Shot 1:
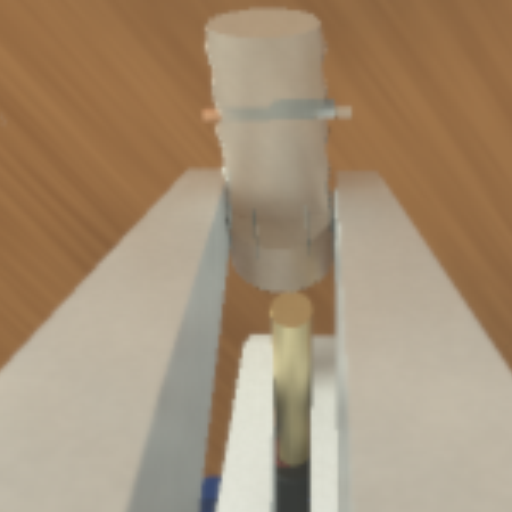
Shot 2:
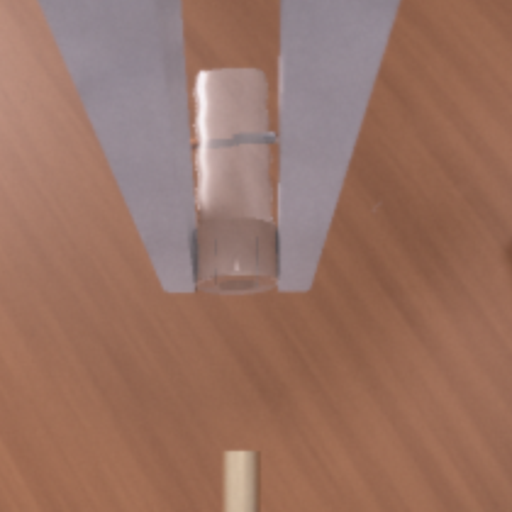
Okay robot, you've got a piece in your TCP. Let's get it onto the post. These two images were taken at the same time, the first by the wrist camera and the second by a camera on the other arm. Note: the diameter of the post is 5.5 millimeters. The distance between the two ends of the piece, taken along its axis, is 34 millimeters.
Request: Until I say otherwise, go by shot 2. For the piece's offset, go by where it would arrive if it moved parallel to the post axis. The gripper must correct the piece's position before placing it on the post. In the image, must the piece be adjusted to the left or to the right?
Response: To the right

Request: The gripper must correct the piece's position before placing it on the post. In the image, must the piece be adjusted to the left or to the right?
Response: To the right

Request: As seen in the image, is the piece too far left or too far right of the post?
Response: Too far left

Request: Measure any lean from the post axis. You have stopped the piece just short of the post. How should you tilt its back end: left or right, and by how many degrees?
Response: Right, 2°

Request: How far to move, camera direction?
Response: 6.3 mm away from the camera.

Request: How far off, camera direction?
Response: 6.3 mm too close to the camera.

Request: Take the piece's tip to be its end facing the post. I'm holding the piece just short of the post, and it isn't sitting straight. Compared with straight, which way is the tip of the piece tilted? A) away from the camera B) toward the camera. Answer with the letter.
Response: B

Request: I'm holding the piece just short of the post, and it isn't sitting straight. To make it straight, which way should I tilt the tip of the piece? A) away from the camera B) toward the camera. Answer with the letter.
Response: A

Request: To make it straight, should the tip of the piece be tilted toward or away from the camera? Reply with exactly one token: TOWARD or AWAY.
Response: AWAY
